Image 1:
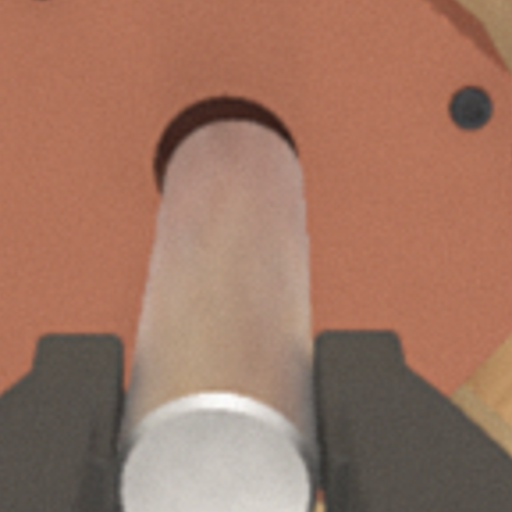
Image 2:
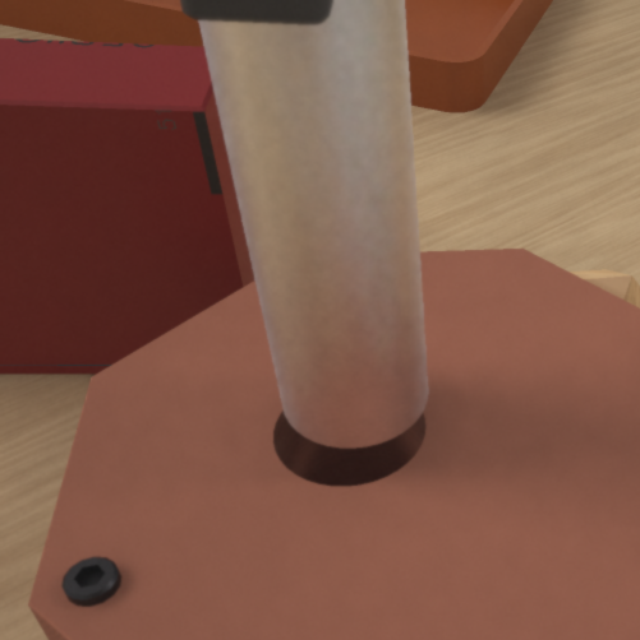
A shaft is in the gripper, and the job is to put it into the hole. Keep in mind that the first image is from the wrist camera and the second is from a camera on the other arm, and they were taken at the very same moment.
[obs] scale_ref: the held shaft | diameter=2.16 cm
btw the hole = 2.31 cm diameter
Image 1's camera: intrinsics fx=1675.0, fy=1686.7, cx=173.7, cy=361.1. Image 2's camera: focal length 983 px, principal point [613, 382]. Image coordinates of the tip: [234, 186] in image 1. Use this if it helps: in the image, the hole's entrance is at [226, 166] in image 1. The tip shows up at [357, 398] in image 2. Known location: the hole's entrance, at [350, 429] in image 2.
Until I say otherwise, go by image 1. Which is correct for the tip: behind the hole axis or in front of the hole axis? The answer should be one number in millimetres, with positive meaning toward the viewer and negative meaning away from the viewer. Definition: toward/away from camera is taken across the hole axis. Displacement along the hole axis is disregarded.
-1.3
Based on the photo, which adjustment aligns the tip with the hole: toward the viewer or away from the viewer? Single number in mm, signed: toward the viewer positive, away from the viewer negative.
1.3
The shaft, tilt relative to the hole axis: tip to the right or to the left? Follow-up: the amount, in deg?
1° right
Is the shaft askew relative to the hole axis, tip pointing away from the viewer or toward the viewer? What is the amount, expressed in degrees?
0°
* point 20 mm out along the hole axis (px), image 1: [225, 210]
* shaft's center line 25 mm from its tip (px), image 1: [230, 244]
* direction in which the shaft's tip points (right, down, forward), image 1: [0.05, -0.42, 0.91]
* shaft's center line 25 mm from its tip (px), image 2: [339, 272]
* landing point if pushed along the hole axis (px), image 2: [360, 423]
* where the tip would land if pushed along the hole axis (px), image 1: [234, 175]
